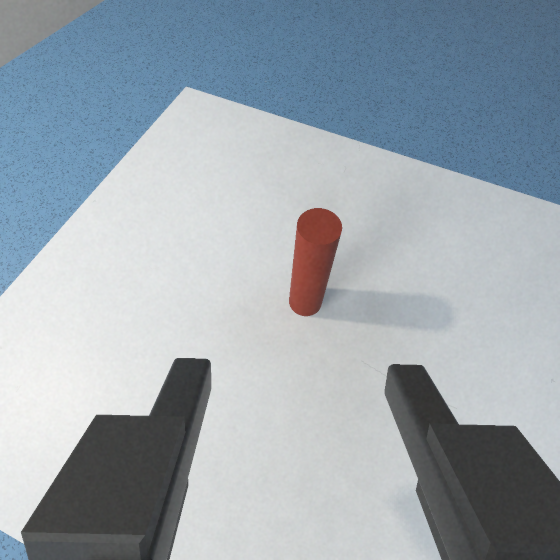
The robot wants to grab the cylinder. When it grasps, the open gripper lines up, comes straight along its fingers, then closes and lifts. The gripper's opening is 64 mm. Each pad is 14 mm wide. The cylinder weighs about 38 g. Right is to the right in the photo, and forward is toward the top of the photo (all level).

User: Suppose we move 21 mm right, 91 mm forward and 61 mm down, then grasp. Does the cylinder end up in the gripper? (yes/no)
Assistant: yes
